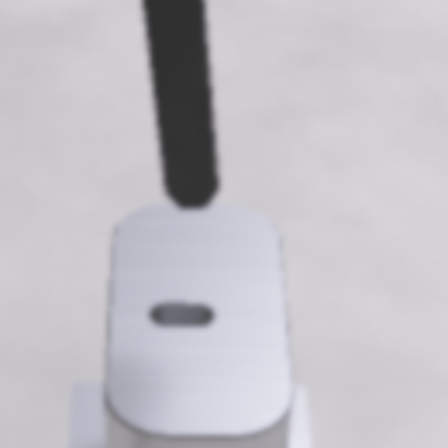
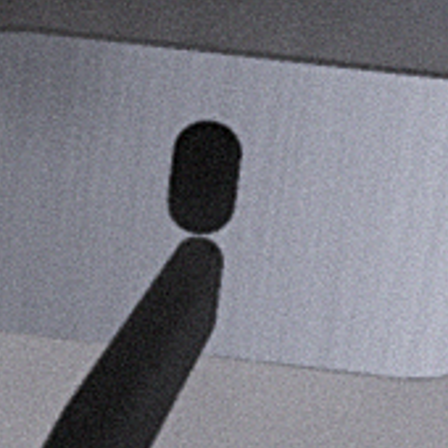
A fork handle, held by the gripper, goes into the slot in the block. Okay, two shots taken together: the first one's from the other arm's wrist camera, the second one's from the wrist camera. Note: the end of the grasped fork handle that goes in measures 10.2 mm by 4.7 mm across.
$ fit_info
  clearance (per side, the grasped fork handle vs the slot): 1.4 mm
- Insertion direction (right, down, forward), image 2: [0.07, -0.25, 0.97]
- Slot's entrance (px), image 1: (181, 315)
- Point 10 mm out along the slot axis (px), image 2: (204, 207)
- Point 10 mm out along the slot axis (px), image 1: (183, 275)
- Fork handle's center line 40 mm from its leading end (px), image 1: (176, 33)
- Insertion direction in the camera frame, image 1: [-0.01, 0.70, 0.71]
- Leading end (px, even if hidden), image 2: (201, 279)
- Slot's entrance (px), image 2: (204, 177)
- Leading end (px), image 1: (193, 204)
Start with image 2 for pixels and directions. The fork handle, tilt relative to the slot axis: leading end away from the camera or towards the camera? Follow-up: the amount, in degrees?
Away, 6°
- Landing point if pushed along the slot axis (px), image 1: (189, 315)
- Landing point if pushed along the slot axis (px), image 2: (202, 191)
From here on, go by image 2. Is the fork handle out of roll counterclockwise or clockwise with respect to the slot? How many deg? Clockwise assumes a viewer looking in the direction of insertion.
0°
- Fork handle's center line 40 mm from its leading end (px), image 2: (123, 406)
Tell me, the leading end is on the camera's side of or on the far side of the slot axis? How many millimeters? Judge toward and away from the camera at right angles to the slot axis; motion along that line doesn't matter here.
Far side, 1.5 mm
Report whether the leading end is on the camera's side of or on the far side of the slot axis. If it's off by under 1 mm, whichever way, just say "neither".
Far side
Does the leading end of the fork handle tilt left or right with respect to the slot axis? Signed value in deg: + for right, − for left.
8
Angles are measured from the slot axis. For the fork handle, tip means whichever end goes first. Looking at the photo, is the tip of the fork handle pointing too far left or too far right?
It's pointing too far right.
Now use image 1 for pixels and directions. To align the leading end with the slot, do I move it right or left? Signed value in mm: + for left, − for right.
1.5
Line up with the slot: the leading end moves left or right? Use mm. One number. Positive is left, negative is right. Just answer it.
1.5
